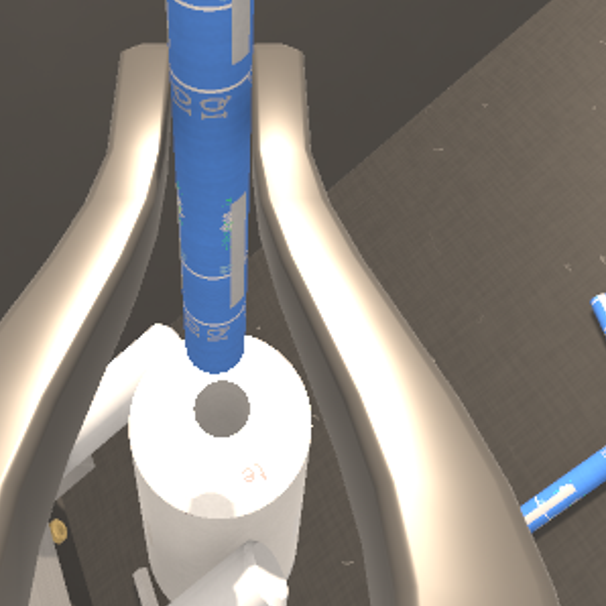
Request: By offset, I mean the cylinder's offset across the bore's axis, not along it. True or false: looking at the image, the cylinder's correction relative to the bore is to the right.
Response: True
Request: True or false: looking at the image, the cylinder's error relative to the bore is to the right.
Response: False
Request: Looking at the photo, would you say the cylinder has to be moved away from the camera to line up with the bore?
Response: Yes
